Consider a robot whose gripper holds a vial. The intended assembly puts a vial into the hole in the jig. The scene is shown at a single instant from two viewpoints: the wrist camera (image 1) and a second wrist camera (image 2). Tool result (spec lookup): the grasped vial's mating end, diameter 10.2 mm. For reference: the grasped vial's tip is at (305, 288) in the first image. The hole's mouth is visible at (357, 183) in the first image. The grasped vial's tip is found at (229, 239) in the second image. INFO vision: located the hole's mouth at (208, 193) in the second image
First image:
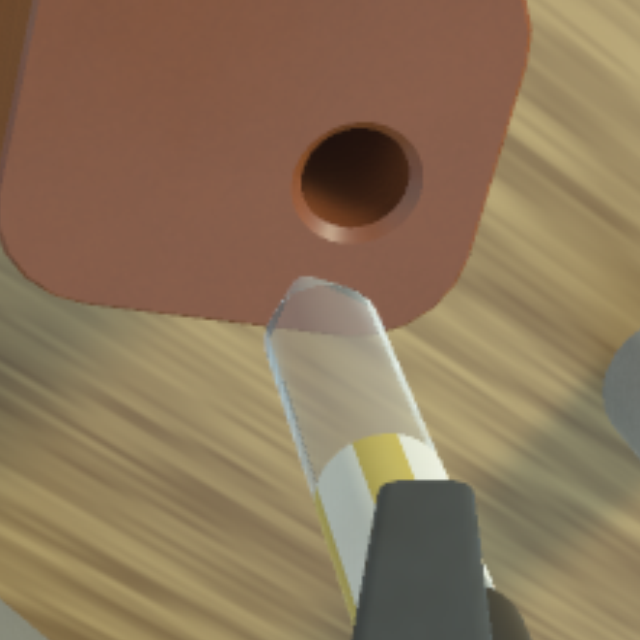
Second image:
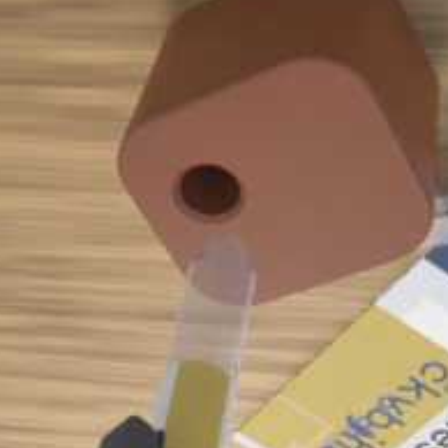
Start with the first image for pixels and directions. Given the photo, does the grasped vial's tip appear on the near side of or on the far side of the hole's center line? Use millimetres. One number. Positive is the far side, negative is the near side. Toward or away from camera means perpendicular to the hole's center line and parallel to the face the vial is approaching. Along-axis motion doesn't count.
-3.3

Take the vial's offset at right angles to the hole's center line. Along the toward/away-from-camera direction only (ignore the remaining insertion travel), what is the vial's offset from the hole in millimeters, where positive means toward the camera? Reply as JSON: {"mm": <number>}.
{"mm": 3.3}
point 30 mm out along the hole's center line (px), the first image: (424, 339)
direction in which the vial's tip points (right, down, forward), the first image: [-0.21, -0.43, 0.88]
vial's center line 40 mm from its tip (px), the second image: (191, 420)
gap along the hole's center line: 20.3 mm
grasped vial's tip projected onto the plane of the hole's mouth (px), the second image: (247, 169)
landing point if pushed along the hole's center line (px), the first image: (268, 186)

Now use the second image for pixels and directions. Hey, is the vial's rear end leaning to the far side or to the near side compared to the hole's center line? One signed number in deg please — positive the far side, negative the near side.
0.9

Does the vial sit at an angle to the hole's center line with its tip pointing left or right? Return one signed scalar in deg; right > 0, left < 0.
-1.5
